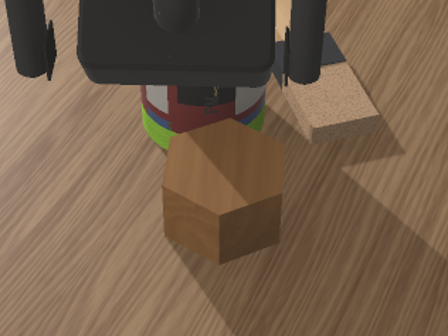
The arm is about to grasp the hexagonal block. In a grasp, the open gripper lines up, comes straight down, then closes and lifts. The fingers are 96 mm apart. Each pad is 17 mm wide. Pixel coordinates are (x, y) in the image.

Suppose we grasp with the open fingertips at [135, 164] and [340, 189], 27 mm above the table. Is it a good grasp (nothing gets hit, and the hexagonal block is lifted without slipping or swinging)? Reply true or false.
true
